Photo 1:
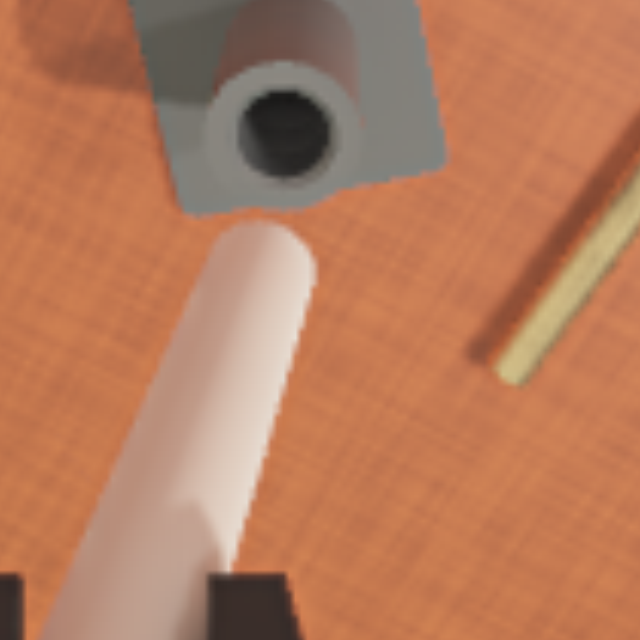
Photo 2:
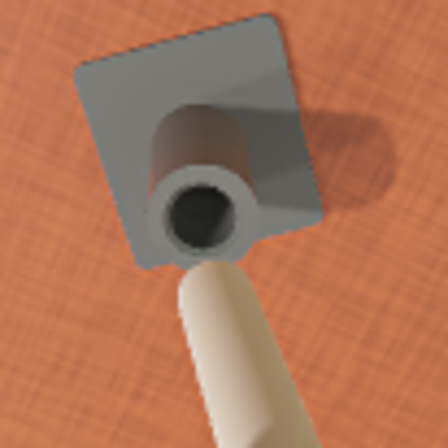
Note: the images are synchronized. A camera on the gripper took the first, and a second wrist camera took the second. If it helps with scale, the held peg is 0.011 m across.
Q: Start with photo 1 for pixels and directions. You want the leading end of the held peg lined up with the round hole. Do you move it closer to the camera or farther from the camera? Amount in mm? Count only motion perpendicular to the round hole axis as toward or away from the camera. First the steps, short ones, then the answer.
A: Photo 1: tip at (260, 271), round hole at (282, 137)
Photo 2: tip at (215, 296), round hole at (203, 219)
Let g be the gap along the axis, d the offset away from photo 1's camera, and s the offset to the right in photo 1
s ≈ -1.0 mm
In photo 1 it looks 13.7 mm out along the axis: 0.32 g + 0.95 d + 0.01 s = 13.7
In photo 2 it looks 10.8 mm out along the axis: 0.34 g - 0.94 d - 0.08 s = 10.8
Solving: g = 37.0 mm, d = 2.0 mm
Answer: 2.0 mm closer

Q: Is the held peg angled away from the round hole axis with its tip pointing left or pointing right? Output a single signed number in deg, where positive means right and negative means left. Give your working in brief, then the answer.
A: Tip at (260, 271)
50 mm back along its center line: (163, 536)
If it were straight, that would be at (233, 531)
The difference has a component of 68.8 px left
At about 13.36 px/mm, that's 68.8 / 13.36 = 5.1 mm
Its tail end leans asin(5.1 / 50) = 6° that way, so its tip points right
Answer: 6

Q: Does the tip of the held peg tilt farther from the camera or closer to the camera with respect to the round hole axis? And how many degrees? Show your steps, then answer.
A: If it were straight, the held peg would be seen about 23° from end-on
It's seen about 25° from end-on
Its tail end leans 25 - 23 = 2° farther from the camera, so its tip points closer to the camera
Answer: 2° closer
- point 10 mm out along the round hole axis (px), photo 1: (280, 165)
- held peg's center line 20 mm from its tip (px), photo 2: (236, 354)
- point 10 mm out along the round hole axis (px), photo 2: (204, 241)
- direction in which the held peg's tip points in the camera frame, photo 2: [-0.19, -0.49, 0.85]
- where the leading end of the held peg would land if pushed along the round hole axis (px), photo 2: (209, 208)
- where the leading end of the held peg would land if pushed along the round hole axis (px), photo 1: (273, 152)
